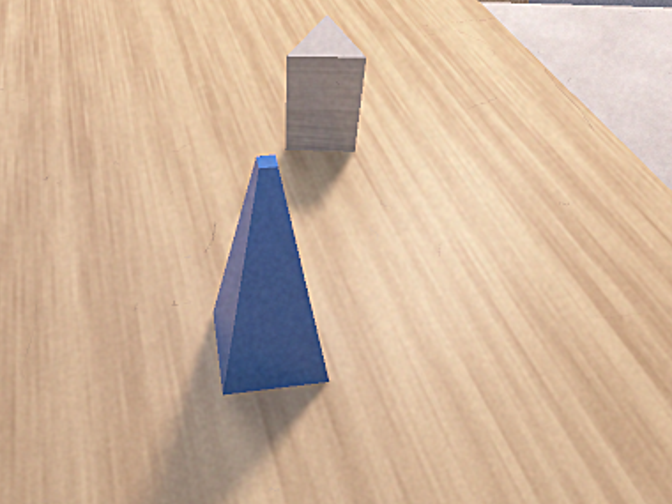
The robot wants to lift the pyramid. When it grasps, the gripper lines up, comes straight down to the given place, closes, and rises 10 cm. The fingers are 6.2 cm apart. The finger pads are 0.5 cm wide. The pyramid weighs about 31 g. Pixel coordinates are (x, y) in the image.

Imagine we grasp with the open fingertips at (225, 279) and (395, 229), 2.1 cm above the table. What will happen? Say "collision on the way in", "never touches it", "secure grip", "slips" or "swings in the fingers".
collision on the way in
